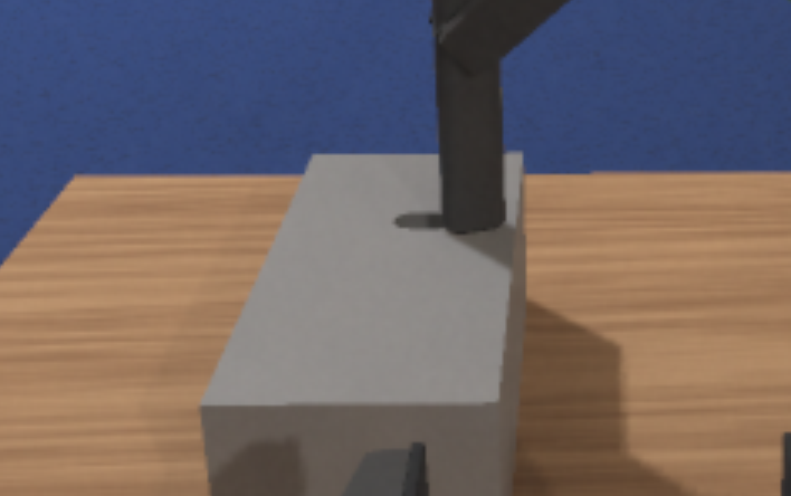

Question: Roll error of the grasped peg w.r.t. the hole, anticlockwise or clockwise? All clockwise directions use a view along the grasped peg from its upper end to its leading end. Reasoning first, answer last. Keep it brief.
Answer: Across its leading end, its midline runs from [448, 231] to [499, 222]
Matched to the hole, that would run from [446, 226] to [501, 226]
So it's rolled about 23° anticlockwise
=> anticlockwise

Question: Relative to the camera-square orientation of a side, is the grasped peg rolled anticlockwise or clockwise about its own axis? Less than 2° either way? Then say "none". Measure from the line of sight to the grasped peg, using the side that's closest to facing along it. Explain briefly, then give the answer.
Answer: Across its leading end, its midline runs from [448, 231] to [499, 222]
Square to the camera, that would run from [446, 227] to [501, 225]
So it's rolled about 19° anticlockwise
=> anticlockwise

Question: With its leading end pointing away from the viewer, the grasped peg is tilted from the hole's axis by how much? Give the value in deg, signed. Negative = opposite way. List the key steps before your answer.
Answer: If it were straight, the grasped peg would be seen about 67° from end-on
It's seen about 67° from end-on
Its upper end leans 67 - 67 = 0°
=> 0

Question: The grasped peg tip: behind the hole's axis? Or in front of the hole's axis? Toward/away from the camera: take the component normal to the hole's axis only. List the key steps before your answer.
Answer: Leading end at [474, 226], hole at [428, 220]
Gap along the axis ≈ 0.1 mm
Pushed straight in, it lands at [474, 227]
Its miss has a component of 9.1 px toward the viewer
Scale that way ≈ 2.88 px/mm
Offset = 9.1 / 2.88 = 3.2 mm
=> in front

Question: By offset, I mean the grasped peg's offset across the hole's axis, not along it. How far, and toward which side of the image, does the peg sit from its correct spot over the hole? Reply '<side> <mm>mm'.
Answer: right 6.1mm
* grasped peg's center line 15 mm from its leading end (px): [470, 118]
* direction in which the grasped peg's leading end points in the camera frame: [0.00, 0.91, 0.41]
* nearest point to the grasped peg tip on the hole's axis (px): [428, 219]
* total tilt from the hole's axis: 0°
